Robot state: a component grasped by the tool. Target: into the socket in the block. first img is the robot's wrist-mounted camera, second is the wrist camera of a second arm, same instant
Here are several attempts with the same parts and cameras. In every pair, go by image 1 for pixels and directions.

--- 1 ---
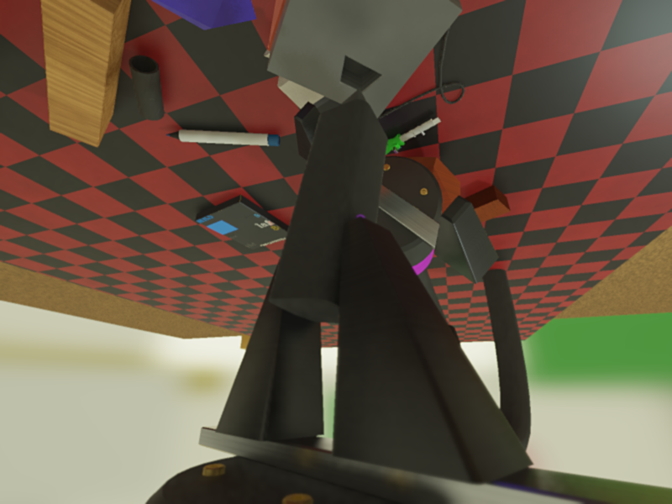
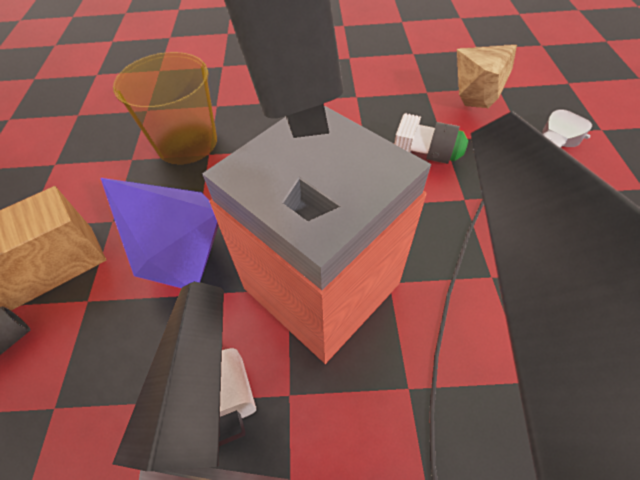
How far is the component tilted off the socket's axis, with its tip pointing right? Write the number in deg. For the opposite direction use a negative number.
9
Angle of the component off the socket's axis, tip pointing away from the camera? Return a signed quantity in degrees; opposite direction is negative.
1

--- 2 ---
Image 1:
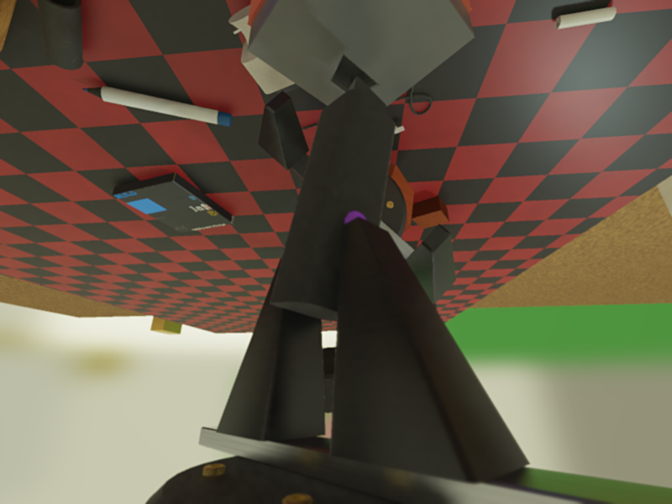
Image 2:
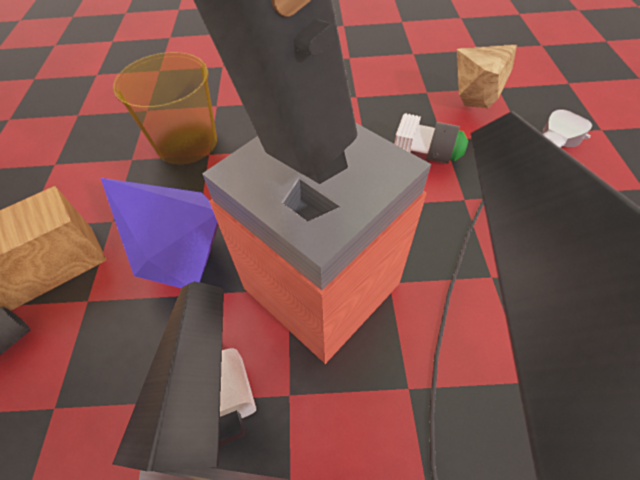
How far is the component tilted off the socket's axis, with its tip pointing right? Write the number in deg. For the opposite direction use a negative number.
12
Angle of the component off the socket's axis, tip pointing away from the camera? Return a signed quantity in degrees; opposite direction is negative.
-1
